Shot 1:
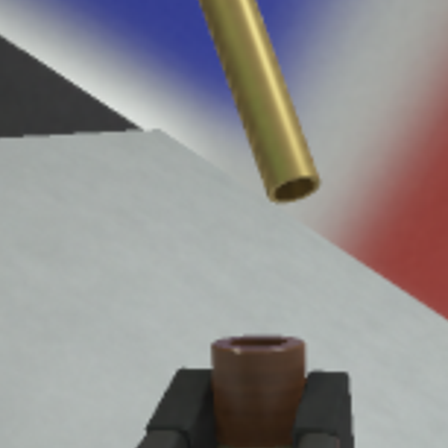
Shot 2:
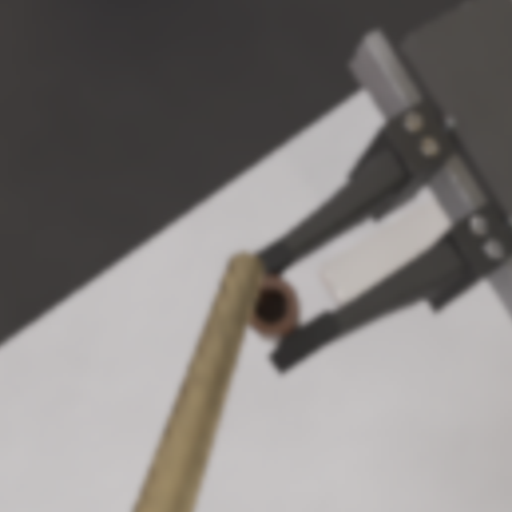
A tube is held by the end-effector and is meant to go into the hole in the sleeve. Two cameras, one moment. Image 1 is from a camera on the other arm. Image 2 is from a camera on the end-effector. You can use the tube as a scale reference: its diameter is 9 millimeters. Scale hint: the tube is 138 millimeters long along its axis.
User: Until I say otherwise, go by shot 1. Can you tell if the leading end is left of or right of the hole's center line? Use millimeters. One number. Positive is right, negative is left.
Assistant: 6.8
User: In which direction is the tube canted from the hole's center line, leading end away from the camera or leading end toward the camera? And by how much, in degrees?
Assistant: 23° toward
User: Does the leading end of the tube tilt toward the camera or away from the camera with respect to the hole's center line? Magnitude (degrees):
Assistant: 23° toward
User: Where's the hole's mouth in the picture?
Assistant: (258, 342)
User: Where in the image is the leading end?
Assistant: (294, 189)
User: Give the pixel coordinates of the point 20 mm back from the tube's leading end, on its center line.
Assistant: (255, 79)
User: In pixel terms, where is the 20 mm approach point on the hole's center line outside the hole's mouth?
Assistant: (253, 222)
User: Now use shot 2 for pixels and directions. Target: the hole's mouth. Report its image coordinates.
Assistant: (270, 305)
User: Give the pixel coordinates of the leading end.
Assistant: (245, 269)
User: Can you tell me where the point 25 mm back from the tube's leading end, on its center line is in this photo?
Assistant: (232, 308)
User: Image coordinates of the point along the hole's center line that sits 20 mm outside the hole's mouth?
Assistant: (265, 295)
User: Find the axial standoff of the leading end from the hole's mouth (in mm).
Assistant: 25.3
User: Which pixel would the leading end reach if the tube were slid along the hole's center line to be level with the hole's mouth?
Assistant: (253, 285)
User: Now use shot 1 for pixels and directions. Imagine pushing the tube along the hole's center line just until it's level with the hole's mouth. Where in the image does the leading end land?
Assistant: (299, 342)
